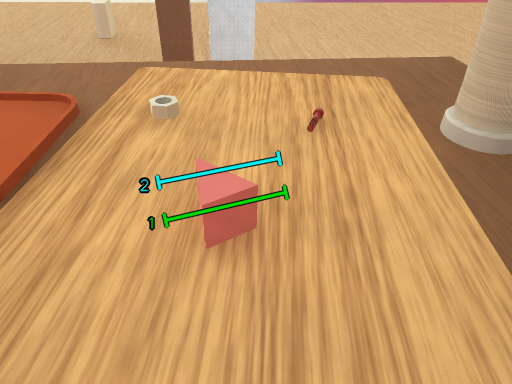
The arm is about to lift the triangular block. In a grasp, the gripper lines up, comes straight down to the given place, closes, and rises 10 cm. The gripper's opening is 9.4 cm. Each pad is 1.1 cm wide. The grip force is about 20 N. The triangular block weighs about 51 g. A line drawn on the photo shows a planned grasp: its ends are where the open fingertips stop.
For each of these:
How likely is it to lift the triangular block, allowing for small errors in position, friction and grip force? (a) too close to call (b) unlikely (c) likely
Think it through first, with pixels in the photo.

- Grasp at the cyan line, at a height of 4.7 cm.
Open fingertips: (158, 182) and (279, 158)
Way in: clear.
Between the pads: nothing. They close 0.5 cm short of it.
Answer: b
